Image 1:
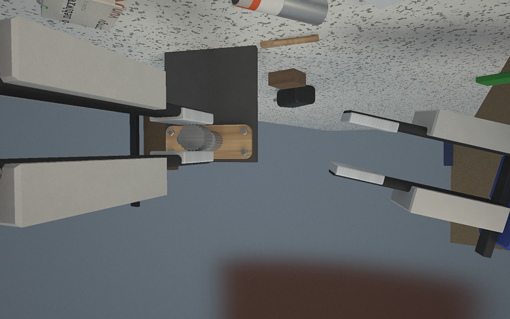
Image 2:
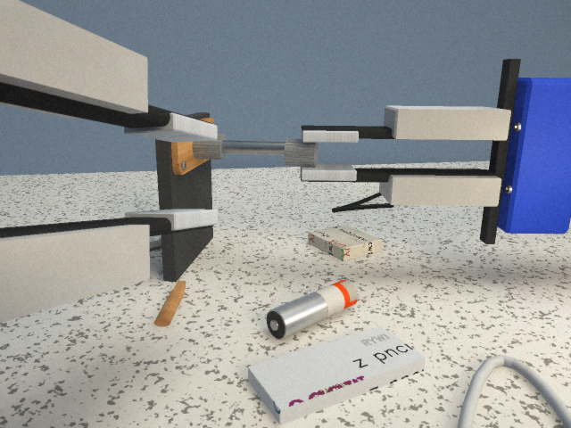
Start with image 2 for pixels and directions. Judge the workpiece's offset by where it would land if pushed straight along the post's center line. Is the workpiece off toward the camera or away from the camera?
toward the camera

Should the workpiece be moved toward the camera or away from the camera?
away from the camera

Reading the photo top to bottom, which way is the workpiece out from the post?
Toward the bottom

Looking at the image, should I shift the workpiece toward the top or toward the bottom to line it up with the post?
Shift it toward the top of the image.

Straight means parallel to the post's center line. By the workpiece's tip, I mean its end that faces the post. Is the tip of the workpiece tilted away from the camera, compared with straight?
Yes

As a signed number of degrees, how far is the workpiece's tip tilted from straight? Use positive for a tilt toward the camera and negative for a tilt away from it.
-5°

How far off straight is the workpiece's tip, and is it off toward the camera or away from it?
5°, away from the camera
